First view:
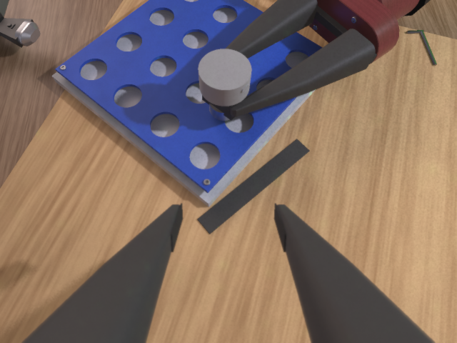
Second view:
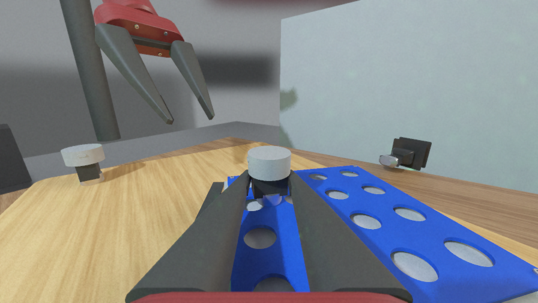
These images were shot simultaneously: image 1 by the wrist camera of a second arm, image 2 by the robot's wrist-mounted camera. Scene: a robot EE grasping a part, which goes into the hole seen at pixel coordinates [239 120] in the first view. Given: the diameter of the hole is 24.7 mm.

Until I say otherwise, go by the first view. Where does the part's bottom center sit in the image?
[223, 109]
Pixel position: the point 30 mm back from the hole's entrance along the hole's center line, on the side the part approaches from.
[241, 98]
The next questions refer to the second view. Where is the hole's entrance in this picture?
[252, 203]
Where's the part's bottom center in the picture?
[268, 199]
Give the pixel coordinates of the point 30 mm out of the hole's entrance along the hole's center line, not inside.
[251, 174]
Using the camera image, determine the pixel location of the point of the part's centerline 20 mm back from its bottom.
[269, 181]
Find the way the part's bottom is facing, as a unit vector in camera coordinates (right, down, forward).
[-0.01, 0.95, 0.32]
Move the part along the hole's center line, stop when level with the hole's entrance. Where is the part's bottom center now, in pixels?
[268, 200]
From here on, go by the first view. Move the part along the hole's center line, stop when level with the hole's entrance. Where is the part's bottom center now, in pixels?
[223, 110]
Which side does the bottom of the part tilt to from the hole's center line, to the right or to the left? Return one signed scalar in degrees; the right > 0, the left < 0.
-1
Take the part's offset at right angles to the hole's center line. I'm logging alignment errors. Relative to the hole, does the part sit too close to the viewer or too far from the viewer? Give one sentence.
It sits too far from the viewer.
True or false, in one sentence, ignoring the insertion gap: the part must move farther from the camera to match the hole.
False, it must not move farther from the camera.
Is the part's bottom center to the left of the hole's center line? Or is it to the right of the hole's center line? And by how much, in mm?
left, 13.5 mm
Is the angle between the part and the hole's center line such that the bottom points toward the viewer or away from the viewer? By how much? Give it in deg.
toward, 1 deg
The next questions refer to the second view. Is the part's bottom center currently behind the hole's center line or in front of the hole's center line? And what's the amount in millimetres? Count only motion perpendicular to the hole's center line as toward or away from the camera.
behind, 3.5 mm
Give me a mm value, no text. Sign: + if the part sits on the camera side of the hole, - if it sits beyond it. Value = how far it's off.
-3.5
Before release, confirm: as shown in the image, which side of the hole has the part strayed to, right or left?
Right
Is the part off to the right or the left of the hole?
It's off to the right.
